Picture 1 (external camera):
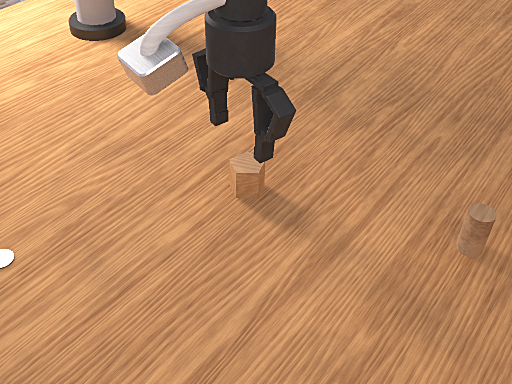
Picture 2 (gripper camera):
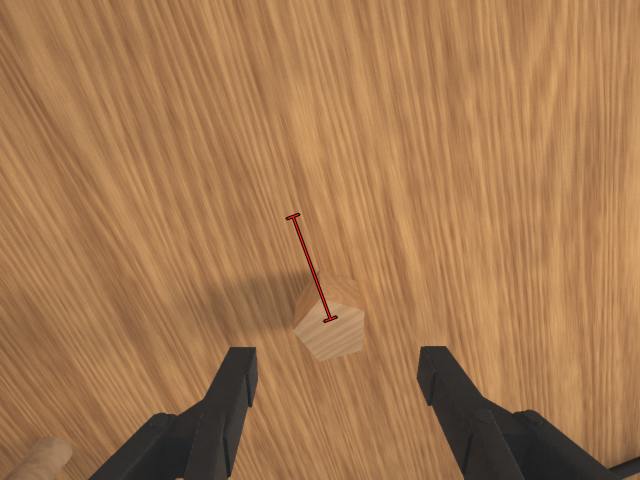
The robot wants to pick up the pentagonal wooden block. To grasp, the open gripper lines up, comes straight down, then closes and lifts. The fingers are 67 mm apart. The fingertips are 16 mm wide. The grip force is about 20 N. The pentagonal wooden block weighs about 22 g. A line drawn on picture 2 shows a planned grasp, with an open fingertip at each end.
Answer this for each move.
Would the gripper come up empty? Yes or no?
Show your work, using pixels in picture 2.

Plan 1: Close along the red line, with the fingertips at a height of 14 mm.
Open fingertips: [292, 216] and [330, 319]
Way in: a finger hits the pentagonal wooden block at [346, 337].
Answer: Yes
